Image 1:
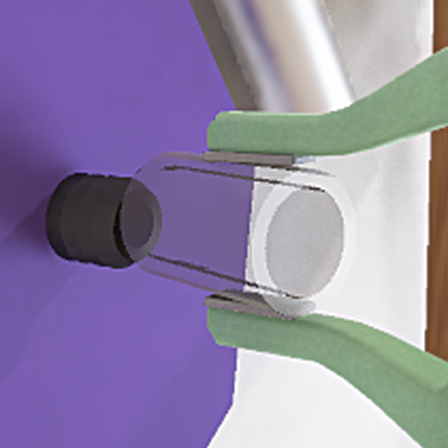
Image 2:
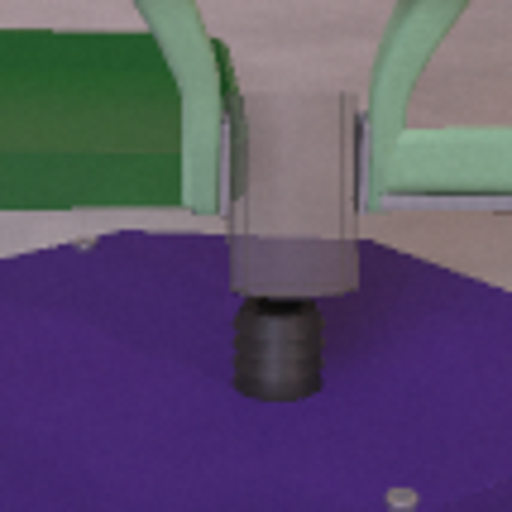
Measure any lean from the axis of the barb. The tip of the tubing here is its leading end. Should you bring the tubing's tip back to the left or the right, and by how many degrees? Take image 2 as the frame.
The left, 2°

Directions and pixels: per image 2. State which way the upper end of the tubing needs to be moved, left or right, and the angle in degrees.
Right, 2 degrees

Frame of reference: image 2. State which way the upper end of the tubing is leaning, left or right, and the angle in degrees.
Left, 2 degrees

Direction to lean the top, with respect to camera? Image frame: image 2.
Toward the camera.

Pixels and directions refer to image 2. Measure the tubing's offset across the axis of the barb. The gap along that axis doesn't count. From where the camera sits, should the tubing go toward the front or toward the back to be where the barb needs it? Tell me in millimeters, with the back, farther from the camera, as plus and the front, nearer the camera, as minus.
+3.4 mm

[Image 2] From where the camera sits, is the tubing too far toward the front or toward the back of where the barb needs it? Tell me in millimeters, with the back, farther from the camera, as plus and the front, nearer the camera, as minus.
-3.4 mm

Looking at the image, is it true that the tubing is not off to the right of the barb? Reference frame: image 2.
No

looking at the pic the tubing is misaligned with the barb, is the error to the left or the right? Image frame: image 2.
to the right
